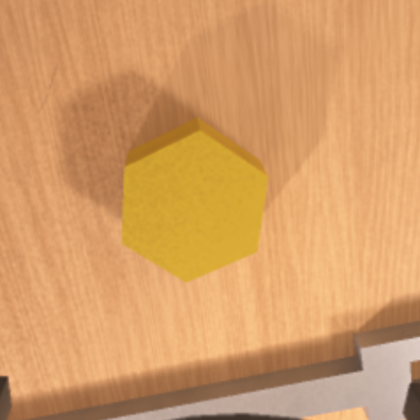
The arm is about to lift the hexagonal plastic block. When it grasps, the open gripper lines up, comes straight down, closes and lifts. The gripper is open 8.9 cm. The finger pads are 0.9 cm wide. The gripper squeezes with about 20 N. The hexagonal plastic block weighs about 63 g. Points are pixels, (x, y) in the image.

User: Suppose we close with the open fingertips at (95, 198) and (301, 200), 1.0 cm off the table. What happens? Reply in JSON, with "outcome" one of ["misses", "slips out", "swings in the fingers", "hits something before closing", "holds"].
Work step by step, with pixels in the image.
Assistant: Way in: clear.
The fingers overlap it by 1.4 cm from their tips.
Width at the pads: 5.7 cm
Once gripped, the pads press on it head-on.
Weight: about 63 g
Center of mass: (191, 201), 0.0 cm horizontally from the middle of where it's gripped
The pads can hold that.
Answer: {"outcome": "holds"}
